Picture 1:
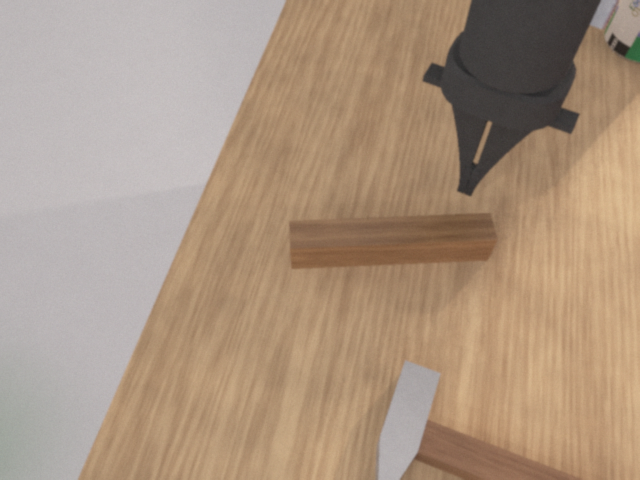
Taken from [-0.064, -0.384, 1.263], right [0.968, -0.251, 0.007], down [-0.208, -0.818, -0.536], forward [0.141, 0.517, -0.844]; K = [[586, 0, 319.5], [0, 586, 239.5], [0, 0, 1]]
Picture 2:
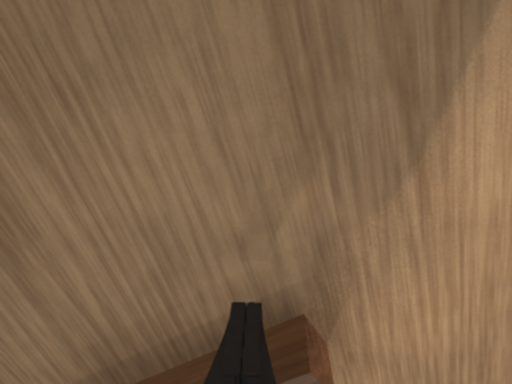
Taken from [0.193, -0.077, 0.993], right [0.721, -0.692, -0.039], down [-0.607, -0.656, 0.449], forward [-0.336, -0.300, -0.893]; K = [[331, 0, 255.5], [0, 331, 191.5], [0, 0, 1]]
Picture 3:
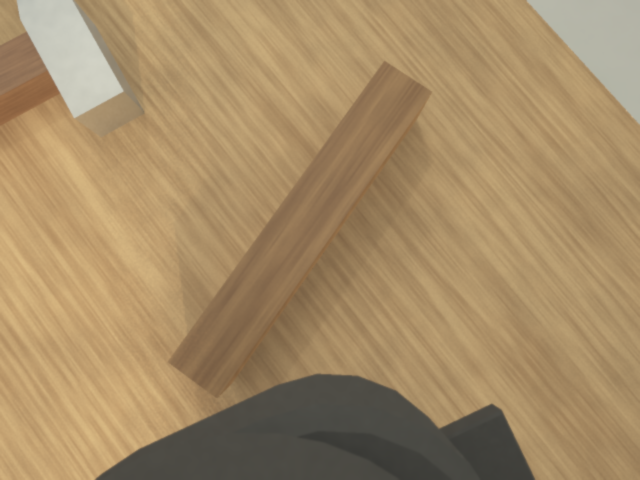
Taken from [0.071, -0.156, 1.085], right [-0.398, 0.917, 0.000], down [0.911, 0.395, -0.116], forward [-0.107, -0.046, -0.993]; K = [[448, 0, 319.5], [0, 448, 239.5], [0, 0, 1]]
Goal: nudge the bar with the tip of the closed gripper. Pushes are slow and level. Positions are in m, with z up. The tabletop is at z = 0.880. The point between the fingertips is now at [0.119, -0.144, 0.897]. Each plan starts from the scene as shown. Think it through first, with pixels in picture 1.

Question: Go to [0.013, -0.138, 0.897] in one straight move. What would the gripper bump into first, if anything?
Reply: Path of the gripper's tip: [465, 190] to [332, 212]
Height above the table: 0.017 m to 0.017 m
Nothing is in the way.
Answer: Nothing

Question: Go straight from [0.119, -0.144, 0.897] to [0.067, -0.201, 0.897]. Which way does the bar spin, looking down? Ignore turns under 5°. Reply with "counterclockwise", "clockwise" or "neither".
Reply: Center of mass: [390, 241]
Path: [465, 190] to [428, 265]
Looking along the push, its line passes 0.033 m left of the center of mass.
Pushing on the left turns it clockwise.
Answer: clockwise

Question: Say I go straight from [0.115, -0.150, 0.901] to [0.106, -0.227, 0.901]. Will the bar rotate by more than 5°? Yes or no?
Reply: Center of mass: [390, 241]
Path: [464, 194] to [494, 282]
Looking along the push, its line passes 0.064 m left of the center of mass.
Pushing on the left turns it clockwise.
Answer: Yes

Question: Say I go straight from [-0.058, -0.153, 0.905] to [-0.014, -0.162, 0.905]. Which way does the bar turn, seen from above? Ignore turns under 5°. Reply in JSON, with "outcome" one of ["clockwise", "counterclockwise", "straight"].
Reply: Center of mass: [390, 241]
Path: [243, 241] to [305, 239]
Looking along the push, its line passes 0.002 m right of the center of mass.
That leaves almost no lever to turn it.
Answer: {"outcome": "straight"}

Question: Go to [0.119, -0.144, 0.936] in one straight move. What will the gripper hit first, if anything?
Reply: Path of the gripper's tip: [465, 190] to [476, 158]
Height above the table: 0.017 m to 0.056 m
Nothing is in the way.
Answer: Nothing
